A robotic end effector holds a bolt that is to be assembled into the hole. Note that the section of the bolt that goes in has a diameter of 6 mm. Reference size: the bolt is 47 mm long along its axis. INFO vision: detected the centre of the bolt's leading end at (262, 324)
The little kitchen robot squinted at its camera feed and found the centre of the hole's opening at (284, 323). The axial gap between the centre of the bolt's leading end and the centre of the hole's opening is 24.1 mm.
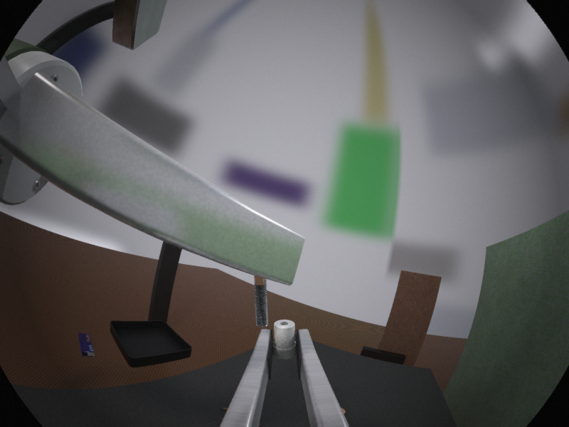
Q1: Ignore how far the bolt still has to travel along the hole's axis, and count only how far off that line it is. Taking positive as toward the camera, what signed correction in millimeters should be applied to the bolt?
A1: -51.3 mm
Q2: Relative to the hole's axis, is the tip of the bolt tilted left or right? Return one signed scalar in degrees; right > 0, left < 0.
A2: 1
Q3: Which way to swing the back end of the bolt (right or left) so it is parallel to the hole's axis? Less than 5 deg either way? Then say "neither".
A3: neither
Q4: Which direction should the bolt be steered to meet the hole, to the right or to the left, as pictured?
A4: It should be steered to the right.
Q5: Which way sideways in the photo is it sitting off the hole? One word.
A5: left
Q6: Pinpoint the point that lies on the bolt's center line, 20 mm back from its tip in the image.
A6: (260, 285)
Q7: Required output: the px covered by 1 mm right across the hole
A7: 1.3
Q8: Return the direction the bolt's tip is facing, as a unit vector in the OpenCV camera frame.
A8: [0.02, 0.99, -0.14]
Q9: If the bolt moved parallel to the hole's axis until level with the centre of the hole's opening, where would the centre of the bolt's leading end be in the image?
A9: (264, 363)
